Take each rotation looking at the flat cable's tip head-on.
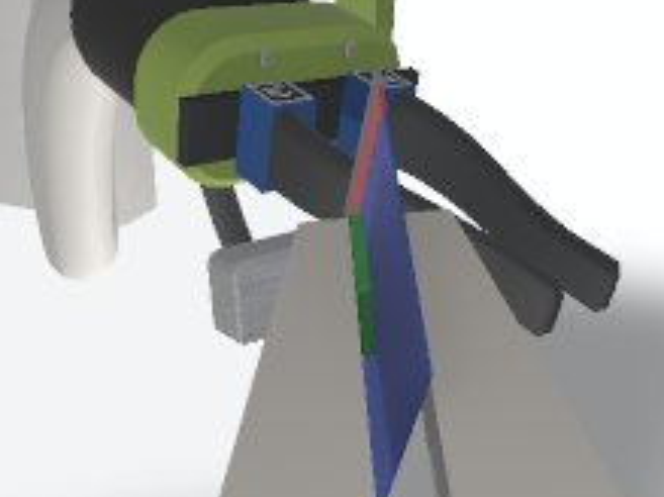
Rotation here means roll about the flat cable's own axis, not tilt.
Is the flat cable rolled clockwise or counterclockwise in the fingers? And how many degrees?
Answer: counterclockwise, 13°
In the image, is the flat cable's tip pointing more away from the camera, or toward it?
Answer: away
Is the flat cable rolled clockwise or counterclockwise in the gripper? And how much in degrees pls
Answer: counterclockwise, 13°
